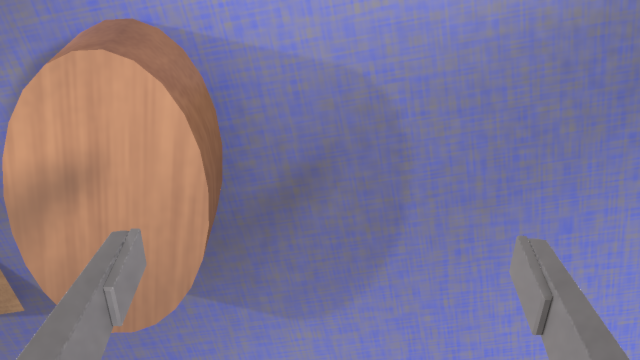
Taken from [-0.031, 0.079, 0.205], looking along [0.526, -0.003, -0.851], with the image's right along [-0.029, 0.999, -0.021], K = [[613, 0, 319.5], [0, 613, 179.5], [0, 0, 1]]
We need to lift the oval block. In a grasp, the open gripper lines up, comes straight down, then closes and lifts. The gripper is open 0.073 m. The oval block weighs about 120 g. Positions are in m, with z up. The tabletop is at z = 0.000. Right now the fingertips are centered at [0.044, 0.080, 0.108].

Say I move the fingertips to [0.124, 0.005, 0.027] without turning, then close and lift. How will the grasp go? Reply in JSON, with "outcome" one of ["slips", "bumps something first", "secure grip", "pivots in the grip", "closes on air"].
{"outcome": "secure grip"}

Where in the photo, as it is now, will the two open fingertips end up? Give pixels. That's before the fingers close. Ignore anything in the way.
[29, 273] and [220, 277]

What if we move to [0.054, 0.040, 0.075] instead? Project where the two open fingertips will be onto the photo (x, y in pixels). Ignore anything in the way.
[23, 191] and [310, 196]

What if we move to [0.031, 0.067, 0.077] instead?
[113, 112] and [429, 118]
